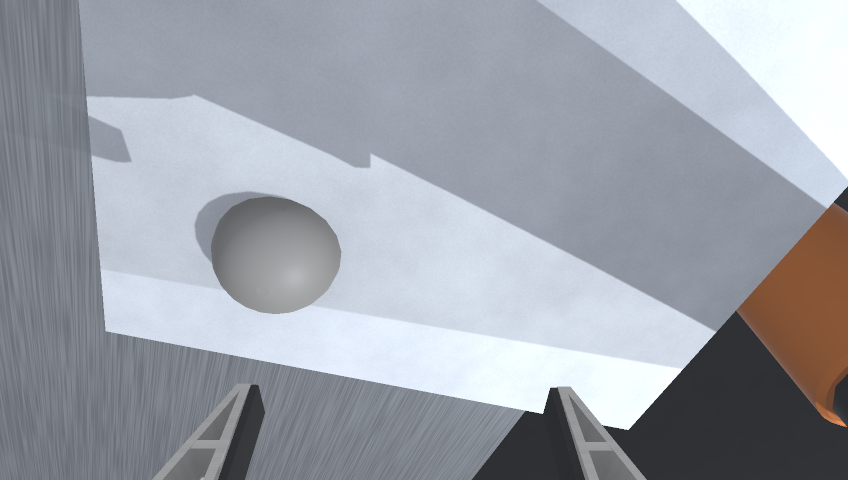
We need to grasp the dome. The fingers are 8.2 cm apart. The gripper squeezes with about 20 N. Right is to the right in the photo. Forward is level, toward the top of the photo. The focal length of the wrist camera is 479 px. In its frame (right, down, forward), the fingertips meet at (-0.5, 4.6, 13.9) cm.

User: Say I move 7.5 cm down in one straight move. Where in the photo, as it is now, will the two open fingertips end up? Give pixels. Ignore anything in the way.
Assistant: (309, 248) and (505, 251)

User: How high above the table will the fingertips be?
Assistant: 1.5 cm

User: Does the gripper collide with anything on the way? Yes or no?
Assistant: Yes

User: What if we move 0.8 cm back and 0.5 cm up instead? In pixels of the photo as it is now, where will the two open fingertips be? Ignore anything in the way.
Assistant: (263, 429) and (545, 431)

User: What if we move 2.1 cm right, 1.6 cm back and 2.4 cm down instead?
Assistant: (350, 368) and (583, 370)

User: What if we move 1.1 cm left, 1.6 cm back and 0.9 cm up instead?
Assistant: (225, 460) and (506, 461)
